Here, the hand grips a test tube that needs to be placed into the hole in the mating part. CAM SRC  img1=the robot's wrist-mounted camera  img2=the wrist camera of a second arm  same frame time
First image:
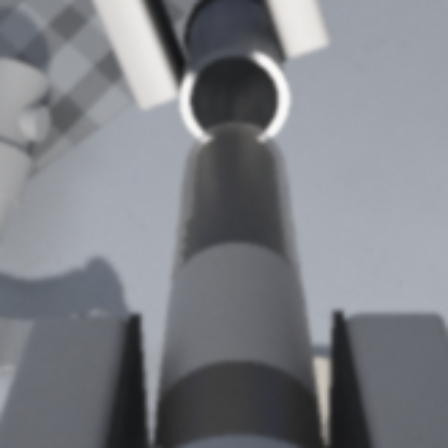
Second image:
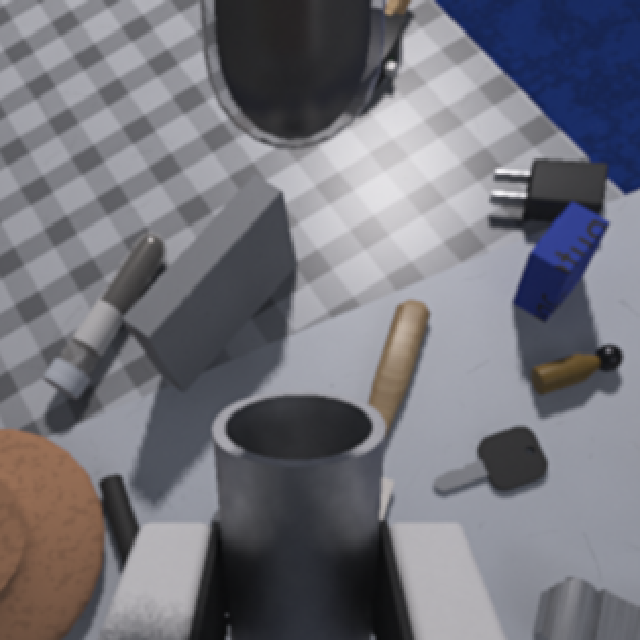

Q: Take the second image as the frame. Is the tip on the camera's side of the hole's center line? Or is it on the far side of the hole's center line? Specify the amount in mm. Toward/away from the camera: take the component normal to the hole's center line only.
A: 1 mm to the camera's side
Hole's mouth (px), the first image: (234, 100)
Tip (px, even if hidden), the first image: (234, 155)
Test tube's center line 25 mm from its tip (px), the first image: (235, 223)
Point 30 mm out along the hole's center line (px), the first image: (235, 160)
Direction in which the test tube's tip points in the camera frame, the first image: [0.02, -0.48, 0.88]
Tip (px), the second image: (294, 147)
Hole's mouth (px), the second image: (298, 424)
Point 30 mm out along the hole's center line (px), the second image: (295, 142)
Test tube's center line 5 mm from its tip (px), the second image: (293, 86)
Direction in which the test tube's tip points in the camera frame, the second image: [0.03, 0.85, 0.52]
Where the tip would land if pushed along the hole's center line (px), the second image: (297, 426)
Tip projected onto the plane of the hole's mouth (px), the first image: (234, 97)
